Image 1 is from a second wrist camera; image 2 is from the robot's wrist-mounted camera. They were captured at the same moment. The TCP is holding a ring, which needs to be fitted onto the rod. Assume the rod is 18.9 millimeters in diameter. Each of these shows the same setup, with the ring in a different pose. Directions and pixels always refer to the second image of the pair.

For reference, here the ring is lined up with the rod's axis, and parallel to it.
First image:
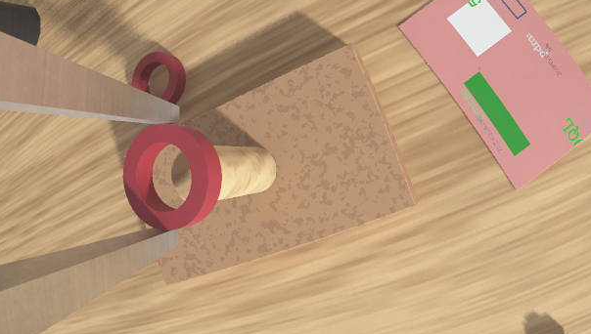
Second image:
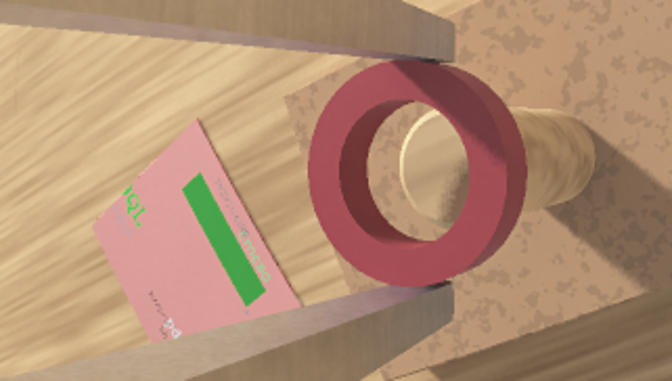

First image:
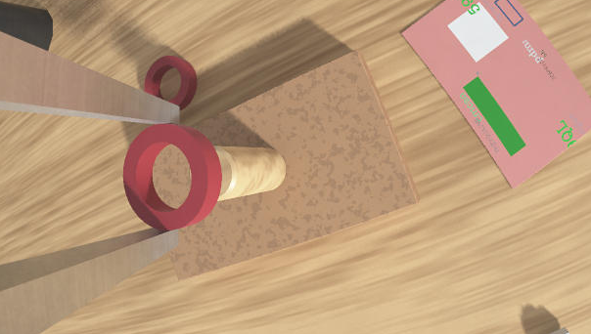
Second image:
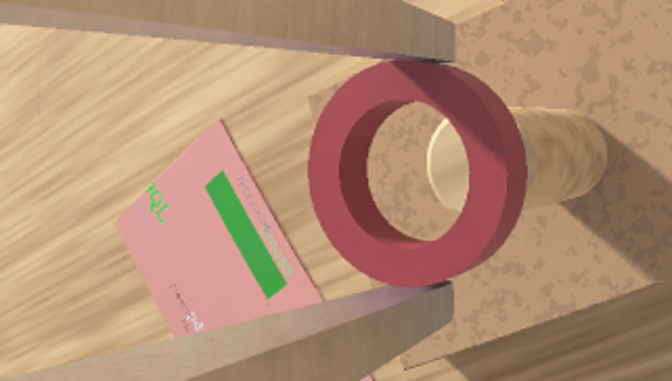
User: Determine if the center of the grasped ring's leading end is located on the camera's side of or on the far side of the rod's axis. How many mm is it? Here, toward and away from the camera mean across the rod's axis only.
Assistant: 0.3 mm to the camera's side
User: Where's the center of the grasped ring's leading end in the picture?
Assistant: (427, 170)

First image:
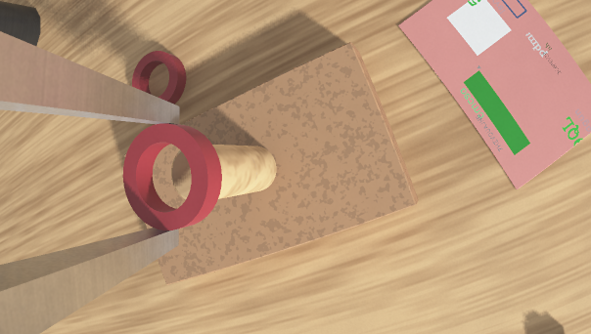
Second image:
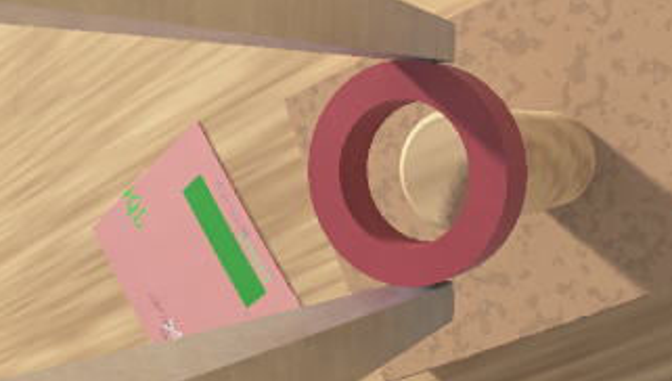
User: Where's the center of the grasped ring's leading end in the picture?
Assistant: (427, 171)

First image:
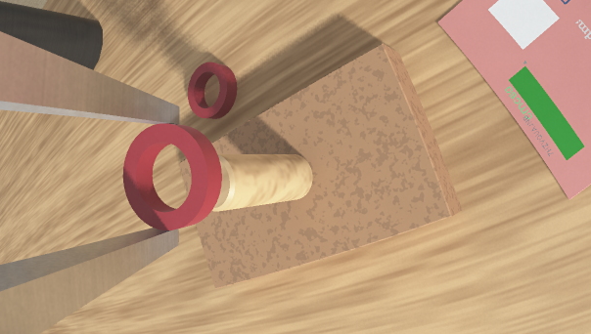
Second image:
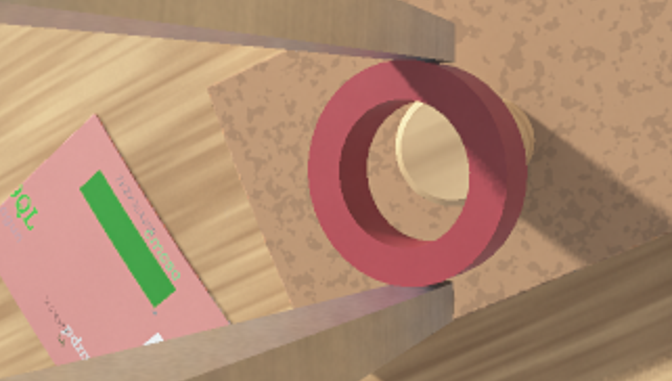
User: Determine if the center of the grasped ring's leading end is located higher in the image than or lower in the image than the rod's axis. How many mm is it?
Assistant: 2.9 mm lower
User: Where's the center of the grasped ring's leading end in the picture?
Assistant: (427, 170)

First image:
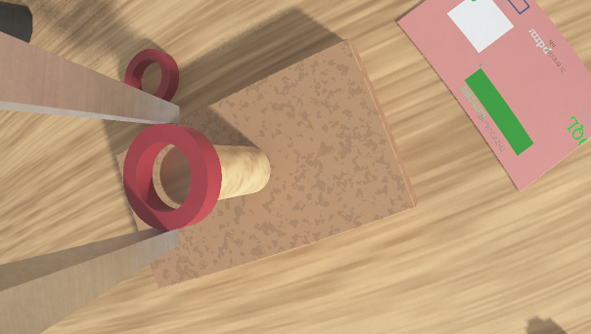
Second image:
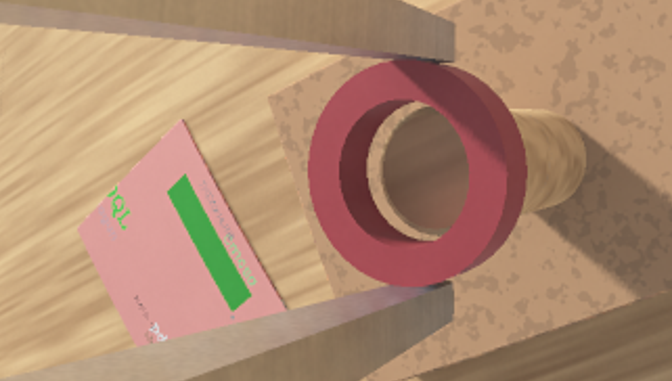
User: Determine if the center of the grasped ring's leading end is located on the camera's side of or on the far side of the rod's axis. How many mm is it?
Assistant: 0.1 mm to the camera's side
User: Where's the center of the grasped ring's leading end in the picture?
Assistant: (427, 170)
